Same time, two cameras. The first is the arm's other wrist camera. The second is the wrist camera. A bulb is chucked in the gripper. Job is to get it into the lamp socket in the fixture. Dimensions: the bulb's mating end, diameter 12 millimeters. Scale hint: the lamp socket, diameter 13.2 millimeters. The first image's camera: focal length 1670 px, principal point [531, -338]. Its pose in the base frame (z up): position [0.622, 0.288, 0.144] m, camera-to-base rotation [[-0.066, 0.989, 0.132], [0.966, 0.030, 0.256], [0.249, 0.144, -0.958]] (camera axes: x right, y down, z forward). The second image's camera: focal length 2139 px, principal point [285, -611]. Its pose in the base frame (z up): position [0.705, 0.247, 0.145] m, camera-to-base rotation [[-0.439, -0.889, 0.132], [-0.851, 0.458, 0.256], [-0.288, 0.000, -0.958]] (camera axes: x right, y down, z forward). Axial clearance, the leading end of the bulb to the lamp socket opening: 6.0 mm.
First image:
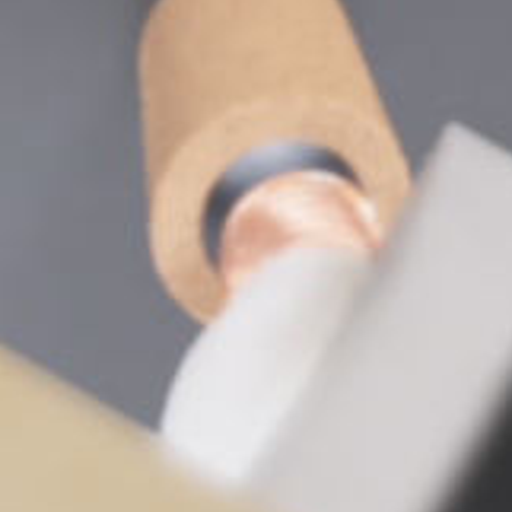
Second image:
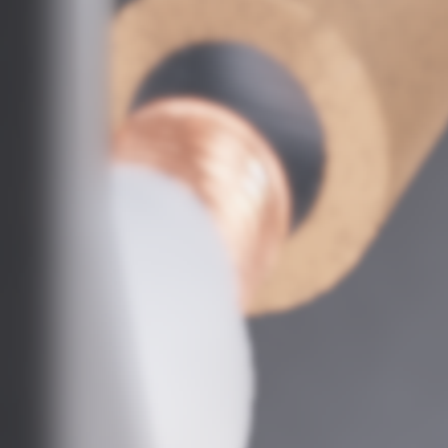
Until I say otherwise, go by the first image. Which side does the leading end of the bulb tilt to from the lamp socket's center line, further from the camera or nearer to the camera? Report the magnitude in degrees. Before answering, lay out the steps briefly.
Leading end at [300, 244]
10 mm back along its center line: [311, 314]
If it were straight, that would be at [317, 314]
The difference has a component of 2.3 px nearer to the camera
At about 13.35 px/mm, that's 2.3 / 13.35 = 0.2 mm
Its tail end leans asin(0.2 / 10) = 1° that way, so its leading end points further from the camera
Final answer: 1° further

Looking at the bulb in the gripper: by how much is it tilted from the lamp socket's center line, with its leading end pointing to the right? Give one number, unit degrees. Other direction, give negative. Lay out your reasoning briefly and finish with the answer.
Leading end at [300, 244]
10 mm back along its center line: [311, 314]
If it were straight, that would be at [317, 314]
The difference has a component of 6.0 px to the left
At about 15.01 px/mm, that's 6.0 / 15.01 = 0.4 mm
Its tail end leans asin(0.4 / 10) = 2° that way, so its leading end points to the right
Final answer: 2

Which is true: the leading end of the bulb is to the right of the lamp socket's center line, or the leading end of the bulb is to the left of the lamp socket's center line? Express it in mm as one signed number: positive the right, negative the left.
0.7
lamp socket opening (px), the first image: [284, 219]
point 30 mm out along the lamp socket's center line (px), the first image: [338, 450]
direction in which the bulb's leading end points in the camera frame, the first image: [-0.21, -0.14, 0.97]
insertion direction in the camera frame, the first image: [-0.25, -0.14, 0.96]
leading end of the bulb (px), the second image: [192, 200]
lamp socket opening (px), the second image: [224, 146]
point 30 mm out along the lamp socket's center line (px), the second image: [24, 362]
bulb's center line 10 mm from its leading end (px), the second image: [137, 266]
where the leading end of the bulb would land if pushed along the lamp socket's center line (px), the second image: [224, 164]
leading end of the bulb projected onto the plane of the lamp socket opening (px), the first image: [291, 207]

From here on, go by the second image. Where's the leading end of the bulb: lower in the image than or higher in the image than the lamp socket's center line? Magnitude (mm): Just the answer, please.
1.1 mm lower

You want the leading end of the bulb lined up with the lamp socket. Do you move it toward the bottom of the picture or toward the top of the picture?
up
